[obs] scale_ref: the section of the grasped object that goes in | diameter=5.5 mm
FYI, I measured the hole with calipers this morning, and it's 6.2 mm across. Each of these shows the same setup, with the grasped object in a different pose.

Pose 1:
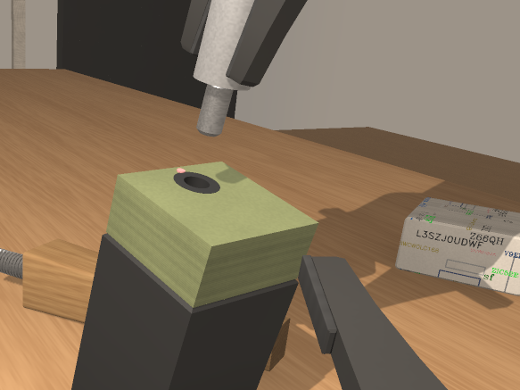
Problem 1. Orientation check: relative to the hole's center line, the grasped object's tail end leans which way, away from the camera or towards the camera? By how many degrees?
away, 4.8 deg

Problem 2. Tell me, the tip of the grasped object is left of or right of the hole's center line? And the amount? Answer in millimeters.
0 mm

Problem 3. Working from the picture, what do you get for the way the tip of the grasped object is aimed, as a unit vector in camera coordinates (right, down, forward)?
[-0.19, 0.87, 0.46]

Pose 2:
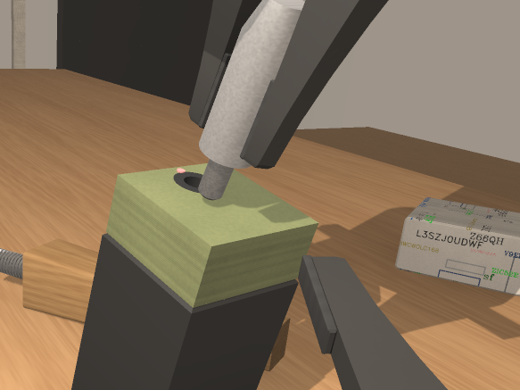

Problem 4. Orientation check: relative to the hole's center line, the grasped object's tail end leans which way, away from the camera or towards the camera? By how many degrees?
towards, 7.6 deg

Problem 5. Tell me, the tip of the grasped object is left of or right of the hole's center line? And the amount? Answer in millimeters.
right, 3 mm

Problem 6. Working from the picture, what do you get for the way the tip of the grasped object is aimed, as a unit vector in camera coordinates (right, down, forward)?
[-0.23, 0.73, 0.65]
